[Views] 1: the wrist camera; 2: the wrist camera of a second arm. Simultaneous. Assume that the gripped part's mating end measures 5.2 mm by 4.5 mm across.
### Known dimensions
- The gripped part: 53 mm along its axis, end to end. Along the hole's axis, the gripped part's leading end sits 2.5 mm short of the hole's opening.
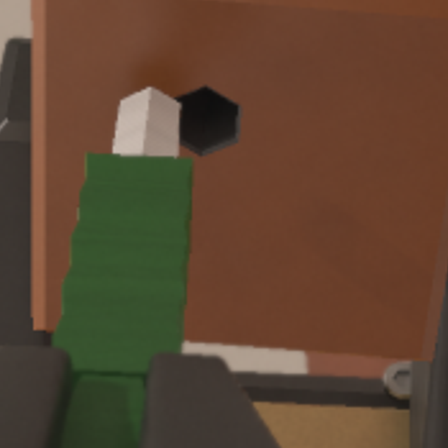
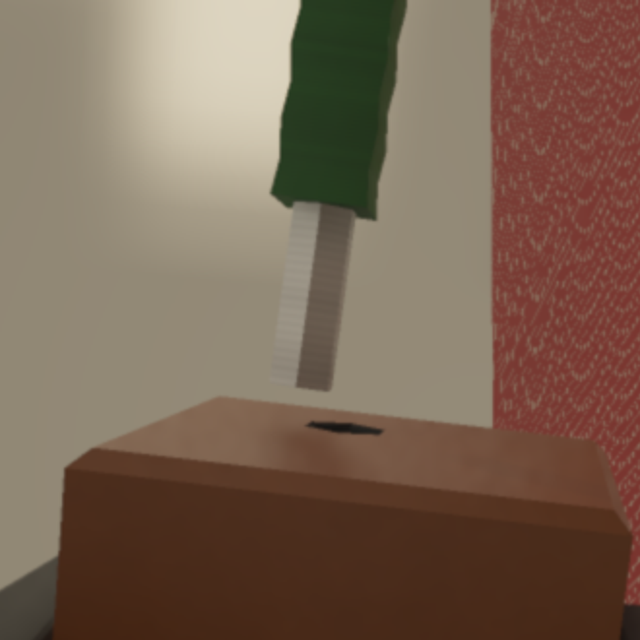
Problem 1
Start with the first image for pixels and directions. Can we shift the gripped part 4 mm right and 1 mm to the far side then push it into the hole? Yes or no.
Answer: No. Swing the gripped part's back end 5.5° to the far side, pivoting on its tip. Then make that move, and push it straight in.
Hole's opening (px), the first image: (203, 121)
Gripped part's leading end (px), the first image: (150, 116)
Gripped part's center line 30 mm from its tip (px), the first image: (122, 338)
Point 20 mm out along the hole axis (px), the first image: (184, 278)
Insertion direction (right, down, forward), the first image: [0.05, -0.57, 0.82]
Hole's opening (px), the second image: (345, 428)
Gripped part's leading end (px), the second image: (300, 387)
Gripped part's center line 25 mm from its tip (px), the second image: (345, 61)
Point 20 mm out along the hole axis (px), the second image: (371, 161)
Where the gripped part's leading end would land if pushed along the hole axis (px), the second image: (297, 419)
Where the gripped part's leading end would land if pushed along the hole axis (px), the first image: (153, 98)
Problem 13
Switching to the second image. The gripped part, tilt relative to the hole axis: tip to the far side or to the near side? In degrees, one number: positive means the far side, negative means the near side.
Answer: -5.1
